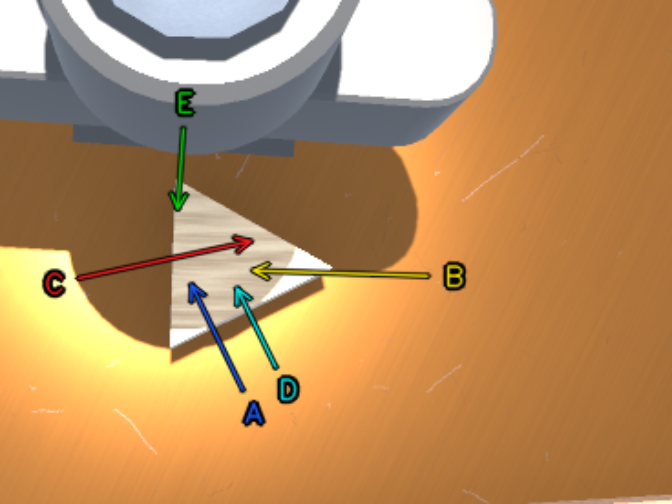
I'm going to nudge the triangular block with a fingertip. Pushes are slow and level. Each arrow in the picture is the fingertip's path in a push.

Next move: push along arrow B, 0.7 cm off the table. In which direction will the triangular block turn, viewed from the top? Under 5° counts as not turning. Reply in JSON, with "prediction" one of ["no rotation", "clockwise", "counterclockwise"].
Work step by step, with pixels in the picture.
The push goes from (428, 275) to (253, 270).
In the picture, it goes mostly left.
The center of mass is at (224, 268).
The push's line passes through the center of mass.
Pushing left, through the center of mass, slides it with almost no turn.
Answer: {"prediction": "no rotation"}
